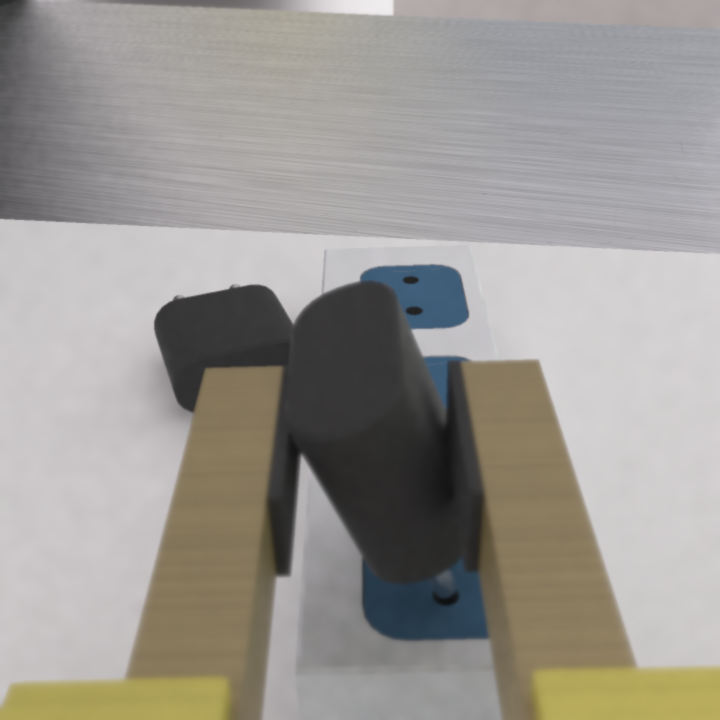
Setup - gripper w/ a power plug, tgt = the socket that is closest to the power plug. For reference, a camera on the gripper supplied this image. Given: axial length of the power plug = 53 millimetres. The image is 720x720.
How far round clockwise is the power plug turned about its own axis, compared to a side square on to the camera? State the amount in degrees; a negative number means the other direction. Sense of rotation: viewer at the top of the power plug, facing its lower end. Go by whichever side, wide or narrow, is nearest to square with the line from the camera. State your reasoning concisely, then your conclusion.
Across its lower end, its midline runs from (431, 553) to (452, 547)
Square to the camera, that would run from (432, 555) to (451, 545)
So it's rolled about 15° clockwise
=> +15

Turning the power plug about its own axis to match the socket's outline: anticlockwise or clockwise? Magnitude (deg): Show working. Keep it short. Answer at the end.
Across its lower end, its midline runs from (431, 553) to (452, 547)
Matched to the socket, that would run from (431, 553) to (452, 547)
So it's rolled about 0°
=> 0°

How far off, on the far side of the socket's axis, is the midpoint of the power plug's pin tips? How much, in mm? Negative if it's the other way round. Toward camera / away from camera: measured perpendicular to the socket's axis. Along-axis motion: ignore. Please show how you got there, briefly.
Lower end at (441, 550), socket at (441, 558)
Gap along the axis ≈ 2.1 mm
Pushed straight in, it lands at (441, 557)
Its miss has a component of 0.1 px further from the camera
Scale that way ≈ 3.73 px/mm
Offset = 0.1 / 3.73 = 0.0 mm
=> 0.0

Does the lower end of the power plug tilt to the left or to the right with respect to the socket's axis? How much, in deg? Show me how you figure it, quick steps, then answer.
Lower end at (441, 550)
50 mm back along its center line: (348, 363)
If it were straight, that would be at (448, 336)
The difference has a component of 98.6 px to the left
At about 6.06 px/mm, that's 98.6 / 6.06 = 16.3 mm
Its top leans asin(16.3 / 50) = 19° that way, so its lower end points to the right
=> right, 19°

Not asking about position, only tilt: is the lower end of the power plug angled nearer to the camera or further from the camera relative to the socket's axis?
further

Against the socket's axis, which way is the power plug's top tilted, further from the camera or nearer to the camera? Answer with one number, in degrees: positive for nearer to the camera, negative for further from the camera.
+6
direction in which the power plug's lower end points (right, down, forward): [0.36, 0.74, 0.57]
